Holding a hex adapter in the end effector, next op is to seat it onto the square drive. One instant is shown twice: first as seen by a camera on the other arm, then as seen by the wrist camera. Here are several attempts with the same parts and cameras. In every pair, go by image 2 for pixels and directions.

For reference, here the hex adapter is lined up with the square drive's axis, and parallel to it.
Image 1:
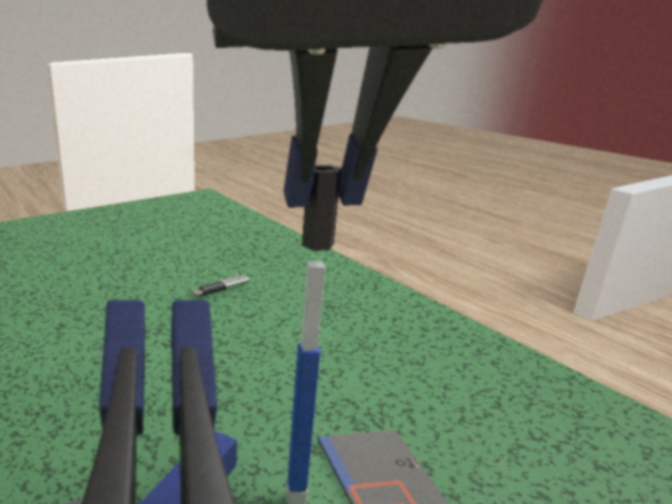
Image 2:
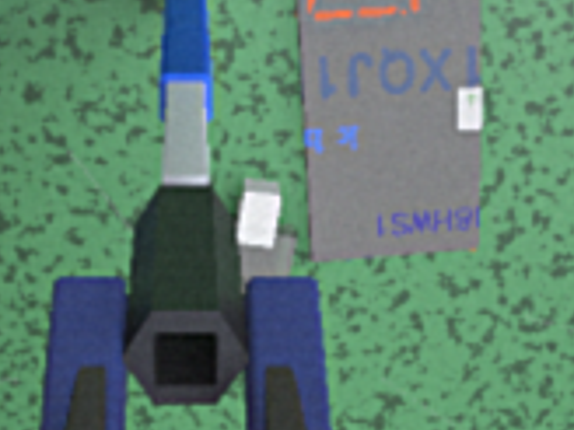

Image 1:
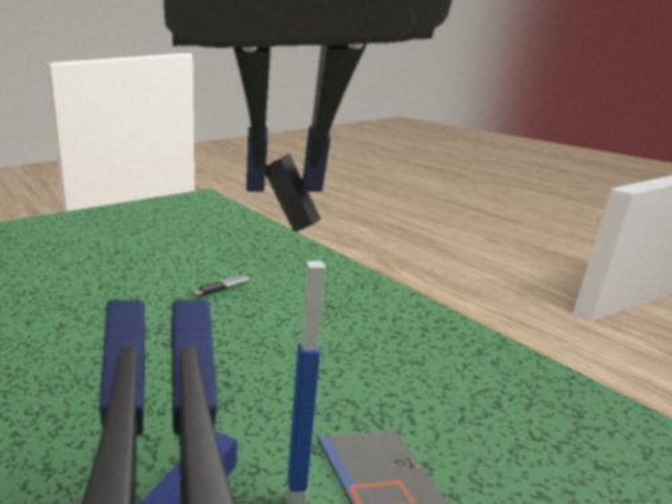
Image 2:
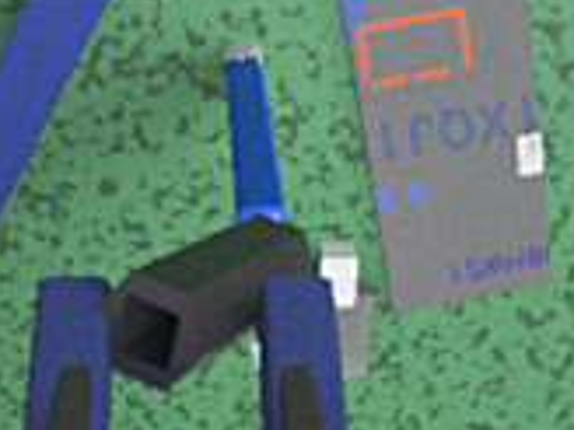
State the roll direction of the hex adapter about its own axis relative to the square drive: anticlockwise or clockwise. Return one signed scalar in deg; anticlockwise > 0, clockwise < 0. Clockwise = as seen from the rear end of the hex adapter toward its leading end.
-18
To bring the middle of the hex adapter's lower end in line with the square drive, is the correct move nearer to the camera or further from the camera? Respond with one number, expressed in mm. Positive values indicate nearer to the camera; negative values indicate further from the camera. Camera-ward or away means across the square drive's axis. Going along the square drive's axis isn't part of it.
-21.6
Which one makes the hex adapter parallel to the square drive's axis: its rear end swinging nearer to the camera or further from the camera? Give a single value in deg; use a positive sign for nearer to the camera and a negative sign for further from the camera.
-18
